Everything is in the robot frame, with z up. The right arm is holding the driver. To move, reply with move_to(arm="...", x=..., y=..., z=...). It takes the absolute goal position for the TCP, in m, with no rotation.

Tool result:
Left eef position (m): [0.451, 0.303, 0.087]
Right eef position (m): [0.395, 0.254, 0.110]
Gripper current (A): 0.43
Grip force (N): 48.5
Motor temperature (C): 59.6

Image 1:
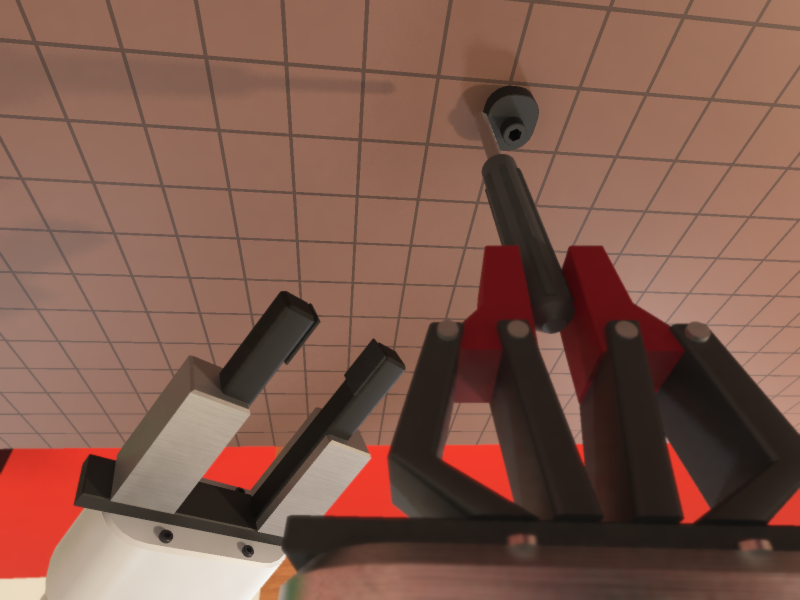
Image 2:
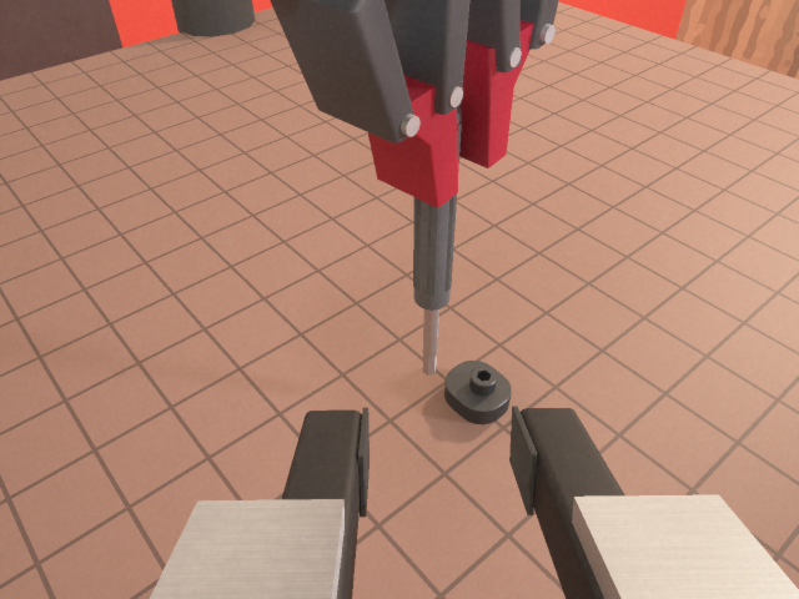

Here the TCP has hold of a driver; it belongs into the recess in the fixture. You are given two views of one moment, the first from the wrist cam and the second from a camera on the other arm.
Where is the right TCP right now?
[0.395, 0.254, 0.110]
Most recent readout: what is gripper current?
0.43 A
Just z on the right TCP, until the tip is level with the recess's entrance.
move_to(arm="right", x=0.395, y=0.254, z=0.102)
